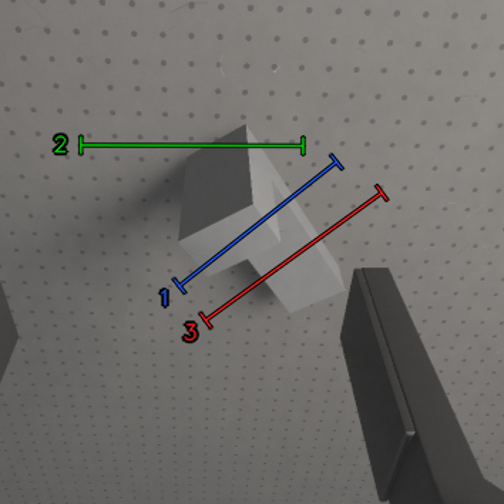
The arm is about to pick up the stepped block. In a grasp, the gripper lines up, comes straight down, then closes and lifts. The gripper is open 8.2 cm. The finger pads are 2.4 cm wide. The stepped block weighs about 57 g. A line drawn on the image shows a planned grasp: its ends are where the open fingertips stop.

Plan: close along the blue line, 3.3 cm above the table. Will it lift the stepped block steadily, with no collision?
Yes.
